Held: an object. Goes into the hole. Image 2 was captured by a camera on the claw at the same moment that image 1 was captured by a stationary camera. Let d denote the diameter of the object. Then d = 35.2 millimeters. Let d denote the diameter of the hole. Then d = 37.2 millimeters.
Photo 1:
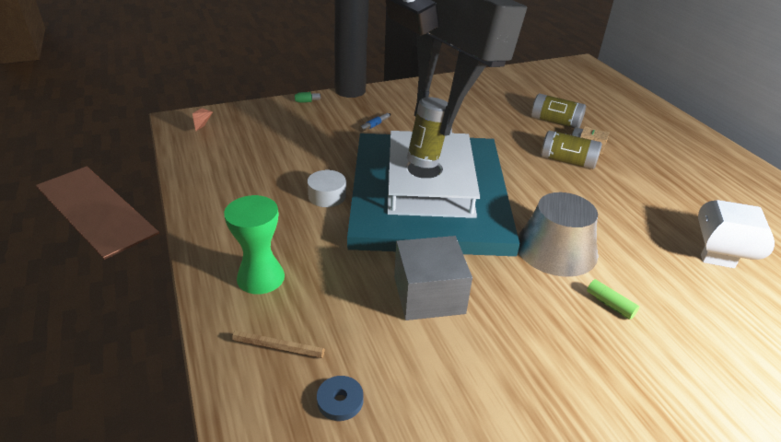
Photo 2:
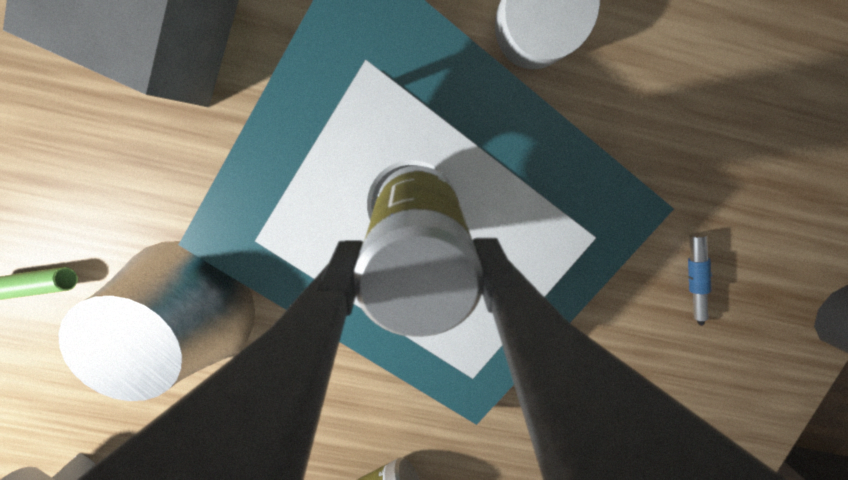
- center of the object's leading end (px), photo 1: (422, 161)
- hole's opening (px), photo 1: (424, 167)
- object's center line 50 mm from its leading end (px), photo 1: (432, 119)
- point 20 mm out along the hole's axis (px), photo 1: (425, 152)
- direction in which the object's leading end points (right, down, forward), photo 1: [-0.18, 0.83, 0.52]
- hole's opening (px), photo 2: (411, 206)
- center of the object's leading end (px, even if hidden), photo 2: (417, 204)
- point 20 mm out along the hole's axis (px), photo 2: (410, 213)
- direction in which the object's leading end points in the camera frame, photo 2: [-0.01, -0.44, 0.90]
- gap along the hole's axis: 7.3 mm
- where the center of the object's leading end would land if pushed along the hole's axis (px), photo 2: (417, 202)
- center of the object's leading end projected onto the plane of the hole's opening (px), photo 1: (421, 167)
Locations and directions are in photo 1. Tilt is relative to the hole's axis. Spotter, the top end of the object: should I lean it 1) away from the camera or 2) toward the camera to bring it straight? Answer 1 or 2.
2
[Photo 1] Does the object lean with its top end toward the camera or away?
away
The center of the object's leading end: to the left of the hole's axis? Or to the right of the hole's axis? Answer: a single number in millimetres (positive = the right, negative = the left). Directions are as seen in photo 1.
-3.2
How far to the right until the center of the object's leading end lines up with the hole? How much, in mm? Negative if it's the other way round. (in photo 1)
+3.2
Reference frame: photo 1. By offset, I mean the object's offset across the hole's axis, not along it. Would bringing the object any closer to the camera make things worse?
No
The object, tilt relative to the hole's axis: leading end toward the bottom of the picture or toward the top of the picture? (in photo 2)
up
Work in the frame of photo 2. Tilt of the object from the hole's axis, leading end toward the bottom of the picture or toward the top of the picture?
up
